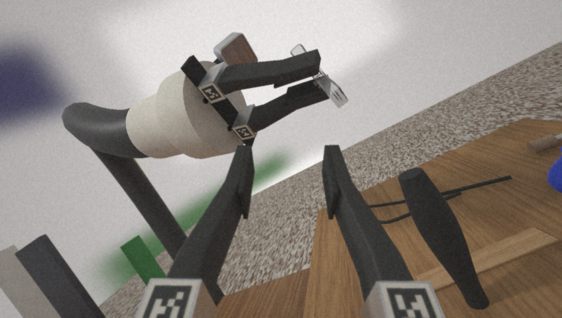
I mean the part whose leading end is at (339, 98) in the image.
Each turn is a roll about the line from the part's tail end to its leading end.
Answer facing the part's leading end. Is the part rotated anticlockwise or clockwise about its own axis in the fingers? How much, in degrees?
Anticlockwise, 9.9°

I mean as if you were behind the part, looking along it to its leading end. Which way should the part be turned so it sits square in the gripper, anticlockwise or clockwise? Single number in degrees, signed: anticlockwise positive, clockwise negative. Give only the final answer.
+9.9
